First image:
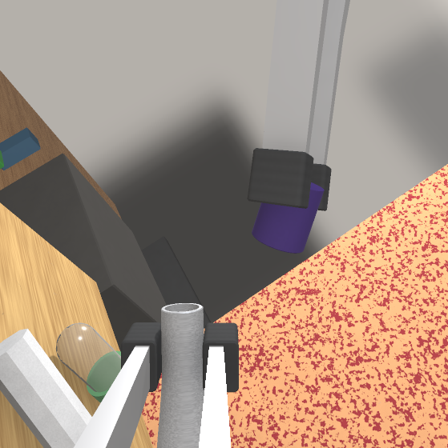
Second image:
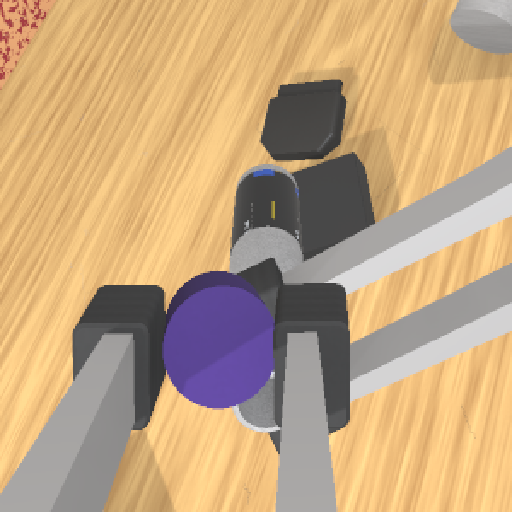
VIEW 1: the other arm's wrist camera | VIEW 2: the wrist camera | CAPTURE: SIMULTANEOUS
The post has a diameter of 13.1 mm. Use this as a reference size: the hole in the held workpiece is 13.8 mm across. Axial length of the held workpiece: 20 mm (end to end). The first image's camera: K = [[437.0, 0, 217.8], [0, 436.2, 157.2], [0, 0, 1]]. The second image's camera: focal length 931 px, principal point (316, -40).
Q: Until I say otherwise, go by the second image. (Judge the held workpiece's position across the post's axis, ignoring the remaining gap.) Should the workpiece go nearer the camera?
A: No
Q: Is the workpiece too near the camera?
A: Yes
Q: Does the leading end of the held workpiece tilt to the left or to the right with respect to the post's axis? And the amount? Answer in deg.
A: left, 4°
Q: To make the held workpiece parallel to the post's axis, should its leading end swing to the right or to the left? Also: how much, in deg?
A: right, 4°
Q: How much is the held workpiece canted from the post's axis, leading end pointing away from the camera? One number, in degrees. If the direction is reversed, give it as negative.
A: 23
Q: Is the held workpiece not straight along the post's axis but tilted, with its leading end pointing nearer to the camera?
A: no
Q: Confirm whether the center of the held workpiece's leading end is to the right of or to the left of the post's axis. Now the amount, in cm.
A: left, 0.94 cm
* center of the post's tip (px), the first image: (182, 307)
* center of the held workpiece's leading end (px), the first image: (277, 241)
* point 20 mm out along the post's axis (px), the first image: (180, 242)
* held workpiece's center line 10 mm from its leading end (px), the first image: (287, 211)
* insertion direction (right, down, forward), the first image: [0.03, 0.99, -0.11]
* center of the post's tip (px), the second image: (266, 403)
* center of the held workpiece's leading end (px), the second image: (215, 323)
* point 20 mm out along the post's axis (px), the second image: (266, 480)
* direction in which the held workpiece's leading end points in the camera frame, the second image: [-0.14, 0.21, 0.97]
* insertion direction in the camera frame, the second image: [-0.05, -0.19, 0.98]
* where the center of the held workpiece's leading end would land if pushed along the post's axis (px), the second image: (221, 262)
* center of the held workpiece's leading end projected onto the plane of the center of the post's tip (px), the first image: (280, 308)
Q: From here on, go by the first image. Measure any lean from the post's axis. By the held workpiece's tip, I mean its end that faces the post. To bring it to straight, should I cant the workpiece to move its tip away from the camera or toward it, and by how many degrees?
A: Tip toward the camera, 15°
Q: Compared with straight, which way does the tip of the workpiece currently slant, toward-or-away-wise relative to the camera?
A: Away from the camera
